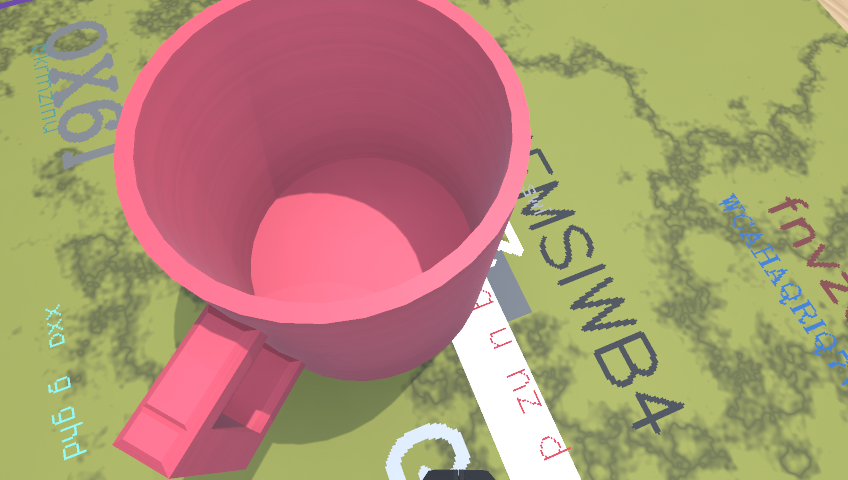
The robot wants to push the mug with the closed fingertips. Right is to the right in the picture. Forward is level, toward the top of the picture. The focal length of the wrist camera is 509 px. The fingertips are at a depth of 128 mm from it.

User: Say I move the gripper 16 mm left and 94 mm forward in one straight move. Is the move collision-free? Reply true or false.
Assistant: false
